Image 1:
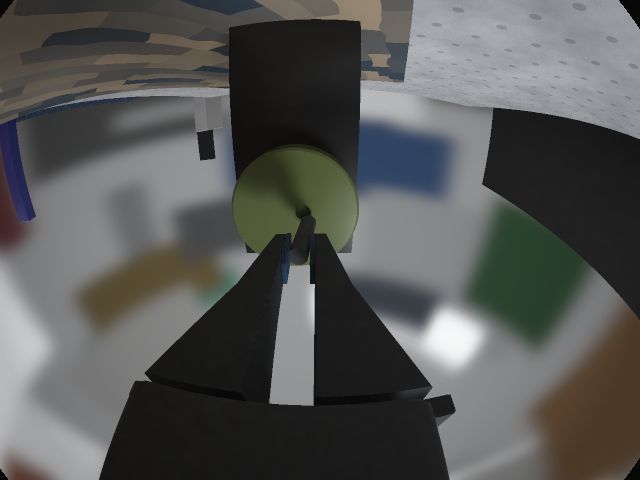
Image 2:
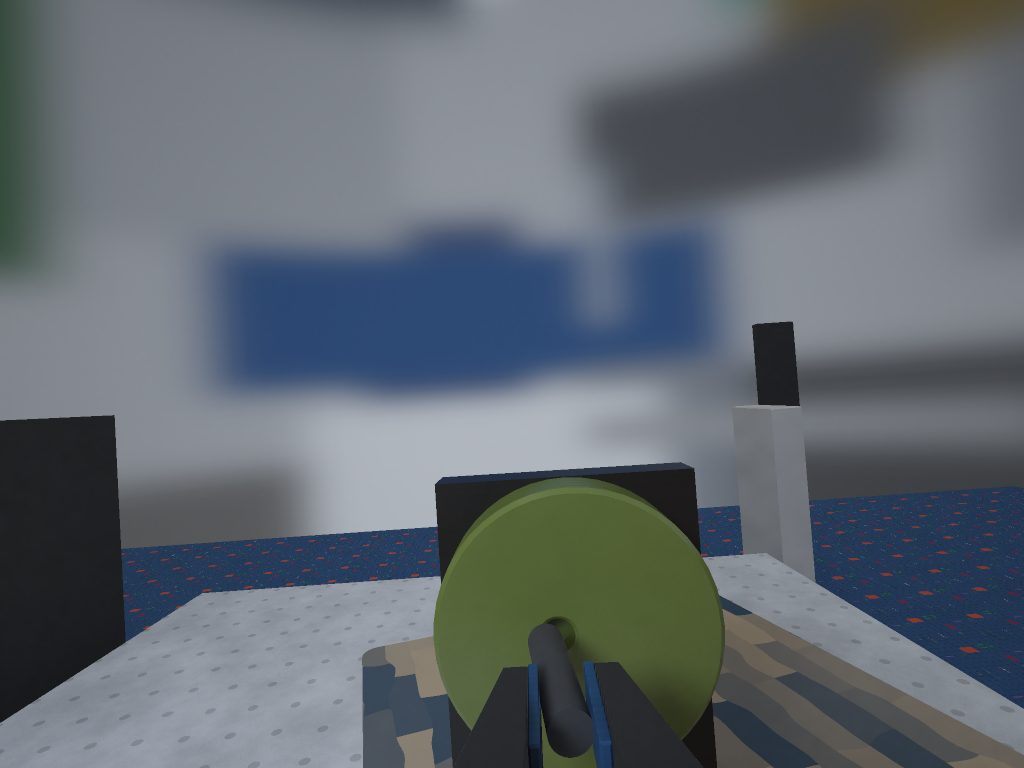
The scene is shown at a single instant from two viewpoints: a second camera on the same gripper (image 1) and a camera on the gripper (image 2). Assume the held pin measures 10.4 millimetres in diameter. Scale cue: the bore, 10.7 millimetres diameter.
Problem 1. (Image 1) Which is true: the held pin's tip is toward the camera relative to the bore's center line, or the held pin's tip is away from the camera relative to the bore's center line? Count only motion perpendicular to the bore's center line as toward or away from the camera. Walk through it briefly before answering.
Image 1: leading end at (308, 222), bore at (302, 213)
Image 2: leading end at (545, 641), bore at (558, 637)
Let g be the gap along the axis, d the offset away from image 1's camera, and s the offset to the right in image 1
s ≈ 4.5 mm
In image 1 it looks 5.6 mm out along the axis: 0.39 g + 0.92 d - 0.03 s = 5.6
In image 2 it looks 0.7 mm out along the axis: 0.42 g - 0.89 d - 0.15 s = 0.7
Solving: g = 8.7 mm, d = 2.6 mm
Final answer: away

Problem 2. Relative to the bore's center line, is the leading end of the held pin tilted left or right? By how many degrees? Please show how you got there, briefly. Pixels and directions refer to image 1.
Leading end at (308, 222)
30 mm back along its center line: (301, 245)
If it were straight, that would be at (306, 245)
The difference has a component of 5.4 px left
At about 1.79 px/mm, that's 5.4 / 1.79 = 3.0 mm
Its tail end leans asin(3.0 / 30) = 6° that way, so its leading end points right
Final answer: right, 6°

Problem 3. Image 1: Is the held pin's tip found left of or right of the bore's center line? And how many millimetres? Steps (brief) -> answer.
Leading end at (308, 222), bore at (302, 213)
Gap along the axis ≈ 8.7 mm
Pushed straight in, it lands at (308, 217)
Its miss has a component of 6.5 px right
Scale that way ≈ 1.44 px/mm
Offset = 6.5 / 1.44 = 4.5 mm
Final answer: right, 4.5 mm
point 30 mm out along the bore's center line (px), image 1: (300, 233)
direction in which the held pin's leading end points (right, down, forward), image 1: [0.10, -0.50, 0.86]
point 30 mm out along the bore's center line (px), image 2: (565, 692)
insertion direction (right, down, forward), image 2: [0.03, 0.02, 1.00]
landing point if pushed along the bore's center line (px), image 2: (544, 628)
